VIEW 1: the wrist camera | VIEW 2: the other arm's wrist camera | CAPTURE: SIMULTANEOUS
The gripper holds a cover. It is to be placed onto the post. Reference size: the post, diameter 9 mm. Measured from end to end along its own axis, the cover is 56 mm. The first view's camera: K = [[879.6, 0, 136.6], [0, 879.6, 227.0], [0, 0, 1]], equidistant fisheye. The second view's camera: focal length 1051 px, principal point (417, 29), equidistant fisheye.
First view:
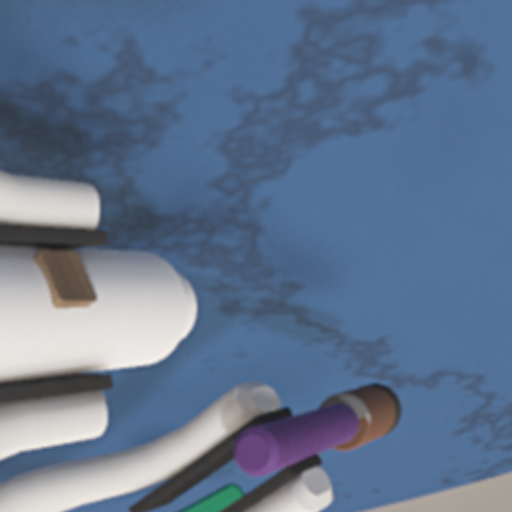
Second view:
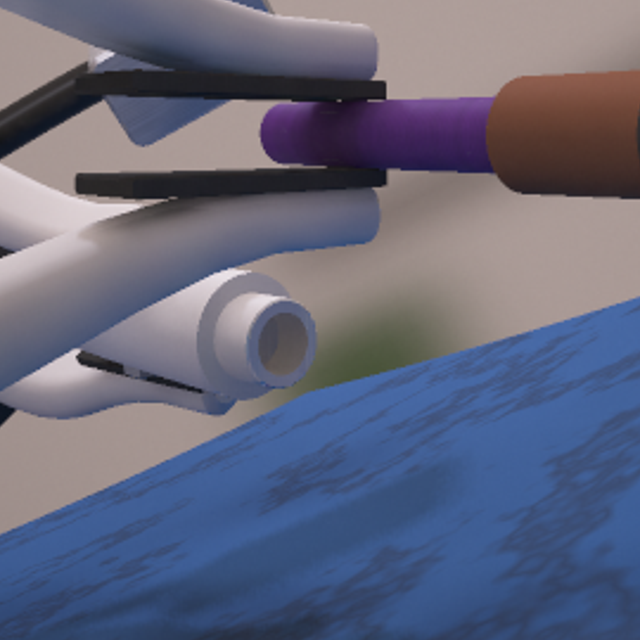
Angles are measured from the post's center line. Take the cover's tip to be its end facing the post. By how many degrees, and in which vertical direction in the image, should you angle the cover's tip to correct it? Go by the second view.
1.7° down
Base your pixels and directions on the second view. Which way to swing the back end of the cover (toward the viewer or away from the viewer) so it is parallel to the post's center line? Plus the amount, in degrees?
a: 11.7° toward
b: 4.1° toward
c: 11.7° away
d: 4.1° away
d
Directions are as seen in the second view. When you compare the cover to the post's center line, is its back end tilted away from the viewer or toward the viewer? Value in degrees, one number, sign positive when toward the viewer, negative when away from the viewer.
4.1
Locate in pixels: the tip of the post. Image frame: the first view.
(253, 453)
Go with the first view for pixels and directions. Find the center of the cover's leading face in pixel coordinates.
(165, 306)
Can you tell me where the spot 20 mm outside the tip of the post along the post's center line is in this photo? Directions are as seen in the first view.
(199, 470)
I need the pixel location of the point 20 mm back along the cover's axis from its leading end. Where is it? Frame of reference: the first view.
(97, 309)
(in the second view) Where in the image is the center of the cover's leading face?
(283, 344)
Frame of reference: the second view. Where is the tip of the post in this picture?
(280, 133)
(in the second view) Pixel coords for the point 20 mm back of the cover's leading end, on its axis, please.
(205, 326)
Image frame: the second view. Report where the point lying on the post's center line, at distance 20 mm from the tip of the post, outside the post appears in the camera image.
(209, 132)
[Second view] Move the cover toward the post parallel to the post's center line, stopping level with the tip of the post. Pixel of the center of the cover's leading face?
(285, 344)
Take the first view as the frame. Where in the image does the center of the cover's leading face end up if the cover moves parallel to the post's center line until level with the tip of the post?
(167, 306)
